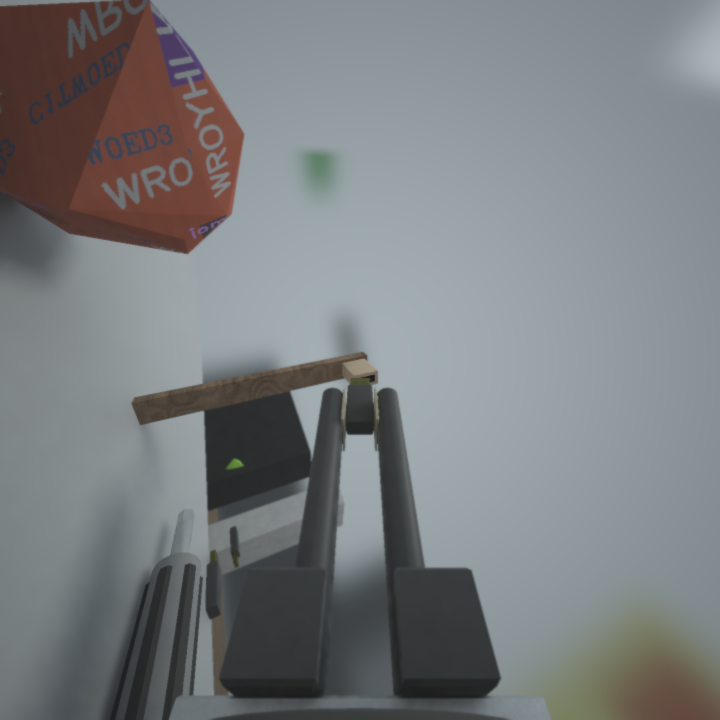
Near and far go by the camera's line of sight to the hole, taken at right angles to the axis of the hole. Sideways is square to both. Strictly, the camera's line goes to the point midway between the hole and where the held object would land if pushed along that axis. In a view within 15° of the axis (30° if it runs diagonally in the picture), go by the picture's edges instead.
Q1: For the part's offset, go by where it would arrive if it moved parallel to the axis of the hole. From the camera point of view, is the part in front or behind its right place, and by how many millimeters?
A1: In front, 6.4 mm

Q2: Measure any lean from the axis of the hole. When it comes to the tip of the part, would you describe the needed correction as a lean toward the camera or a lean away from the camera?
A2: Toward

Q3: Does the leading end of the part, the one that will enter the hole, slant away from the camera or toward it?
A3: away

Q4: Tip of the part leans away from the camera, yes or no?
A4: Yes

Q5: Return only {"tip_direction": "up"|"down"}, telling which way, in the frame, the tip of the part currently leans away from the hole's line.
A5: {"tip_direction": "up"}
